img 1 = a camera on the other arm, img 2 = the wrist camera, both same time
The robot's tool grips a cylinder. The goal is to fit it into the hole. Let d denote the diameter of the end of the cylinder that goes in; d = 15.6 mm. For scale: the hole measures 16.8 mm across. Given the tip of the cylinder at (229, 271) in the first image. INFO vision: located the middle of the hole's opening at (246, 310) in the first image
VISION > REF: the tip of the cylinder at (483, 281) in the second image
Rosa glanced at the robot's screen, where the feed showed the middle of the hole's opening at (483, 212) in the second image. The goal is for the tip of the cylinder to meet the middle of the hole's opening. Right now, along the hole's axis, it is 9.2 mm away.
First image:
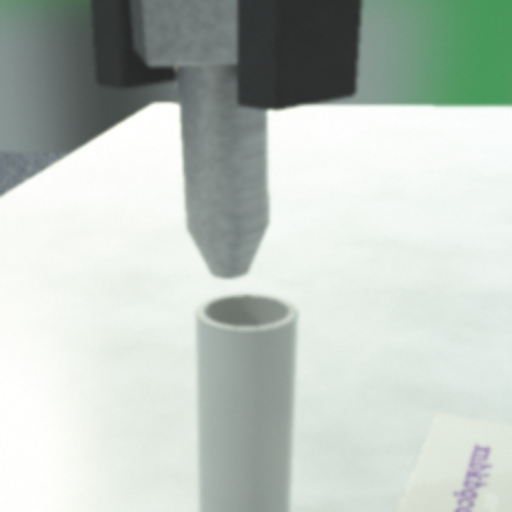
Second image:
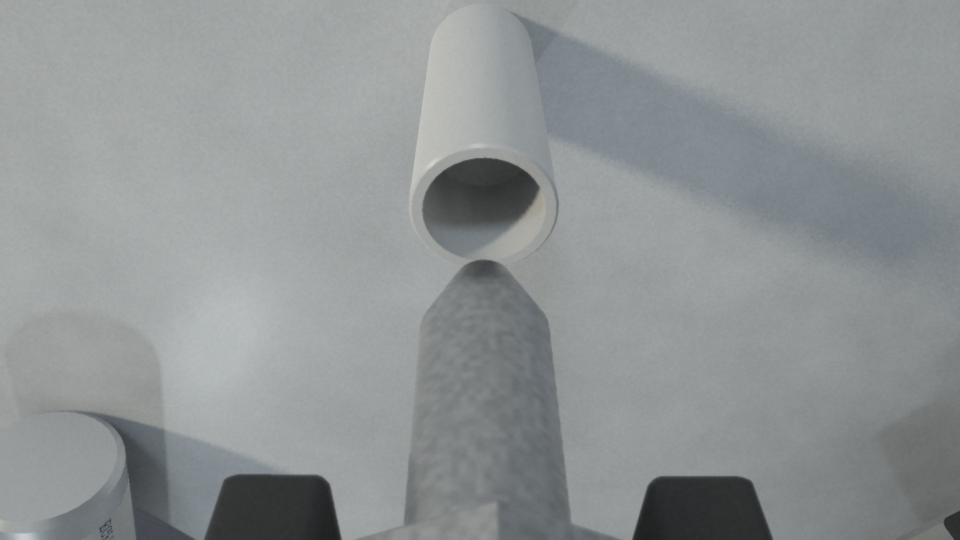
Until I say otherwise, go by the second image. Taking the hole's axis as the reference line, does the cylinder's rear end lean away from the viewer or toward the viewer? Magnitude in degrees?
away, 3°

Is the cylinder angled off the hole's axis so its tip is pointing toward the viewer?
yes

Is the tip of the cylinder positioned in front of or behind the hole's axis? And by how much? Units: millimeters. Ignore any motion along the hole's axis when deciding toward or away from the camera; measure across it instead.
behind, 4.6 mm

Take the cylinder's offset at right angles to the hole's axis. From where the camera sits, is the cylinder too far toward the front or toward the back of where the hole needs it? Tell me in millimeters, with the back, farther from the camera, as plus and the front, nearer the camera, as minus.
+4.6 mm
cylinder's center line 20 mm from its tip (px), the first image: (225, 166)
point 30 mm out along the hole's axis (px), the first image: (248, 156)
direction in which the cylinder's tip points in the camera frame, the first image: [0.08, 0.87, 0.49]
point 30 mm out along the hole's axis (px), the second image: (486, 376)
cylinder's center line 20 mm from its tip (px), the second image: (485, 406)
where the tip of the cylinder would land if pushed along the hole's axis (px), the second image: (483, 239)
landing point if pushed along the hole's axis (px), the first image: (229, 316)
